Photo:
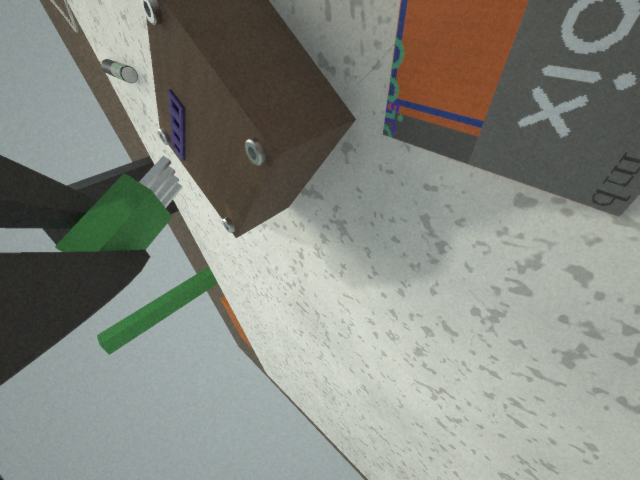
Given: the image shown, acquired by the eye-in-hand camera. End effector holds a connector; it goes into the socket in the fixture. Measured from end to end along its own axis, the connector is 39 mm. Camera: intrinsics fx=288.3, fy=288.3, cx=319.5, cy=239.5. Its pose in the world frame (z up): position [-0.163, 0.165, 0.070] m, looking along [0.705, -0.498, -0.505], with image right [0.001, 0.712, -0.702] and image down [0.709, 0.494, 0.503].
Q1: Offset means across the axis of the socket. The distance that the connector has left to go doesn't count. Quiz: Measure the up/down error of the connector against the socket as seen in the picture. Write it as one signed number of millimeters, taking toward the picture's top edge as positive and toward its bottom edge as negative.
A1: -13.4 mm
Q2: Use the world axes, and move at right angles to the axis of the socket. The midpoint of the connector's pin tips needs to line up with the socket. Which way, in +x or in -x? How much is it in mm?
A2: -x, 9.4 mm
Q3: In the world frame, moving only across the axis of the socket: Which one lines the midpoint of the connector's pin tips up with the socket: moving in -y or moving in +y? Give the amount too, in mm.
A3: -y, 11.5 mm
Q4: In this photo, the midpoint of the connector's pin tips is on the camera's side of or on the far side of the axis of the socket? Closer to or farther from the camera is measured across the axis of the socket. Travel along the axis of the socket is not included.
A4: Camera's side
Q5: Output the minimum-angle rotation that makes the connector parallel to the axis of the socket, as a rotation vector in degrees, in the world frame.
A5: [12, -22, 0]
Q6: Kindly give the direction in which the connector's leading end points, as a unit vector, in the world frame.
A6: [-0.37, -0.19, -0.91]
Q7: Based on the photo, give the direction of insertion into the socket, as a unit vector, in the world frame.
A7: [0.00, 0.00, -1.00]
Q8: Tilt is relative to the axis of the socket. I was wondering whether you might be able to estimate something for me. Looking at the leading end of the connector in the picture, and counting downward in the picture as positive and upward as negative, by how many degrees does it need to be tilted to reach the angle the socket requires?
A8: +25°
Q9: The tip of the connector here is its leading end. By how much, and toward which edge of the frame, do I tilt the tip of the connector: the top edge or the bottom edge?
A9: 25° toward the bottom edge
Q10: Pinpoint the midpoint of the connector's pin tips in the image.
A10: [174, 173]
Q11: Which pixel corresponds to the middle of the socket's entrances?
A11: [175, 130]
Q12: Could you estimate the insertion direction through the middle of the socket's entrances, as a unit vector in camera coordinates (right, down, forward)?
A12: [0.70, -0.50, 0.51]
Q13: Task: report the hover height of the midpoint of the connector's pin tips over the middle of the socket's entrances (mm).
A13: 9.7 mm
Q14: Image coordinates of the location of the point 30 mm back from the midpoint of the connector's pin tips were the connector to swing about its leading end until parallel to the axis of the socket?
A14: [81, 210]
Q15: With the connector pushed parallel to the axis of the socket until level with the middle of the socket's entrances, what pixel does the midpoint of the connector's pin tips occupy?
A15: [198, 163]
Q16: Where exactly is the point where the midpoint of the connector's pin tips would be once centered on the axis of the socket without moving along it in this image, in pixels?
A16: [150, 138]
